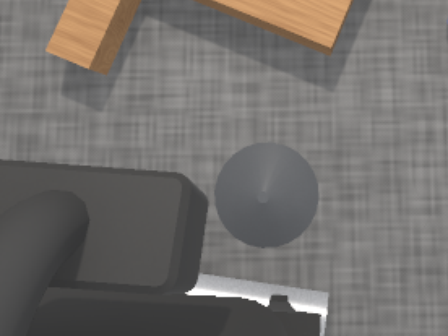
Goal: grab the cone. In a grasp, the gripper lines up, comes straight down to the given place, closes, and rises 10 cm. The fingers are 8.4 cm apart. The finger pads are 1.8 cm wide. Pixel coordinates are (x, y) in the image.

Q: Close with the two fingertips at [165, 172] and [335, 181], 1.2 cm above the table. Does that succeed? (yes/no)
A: no
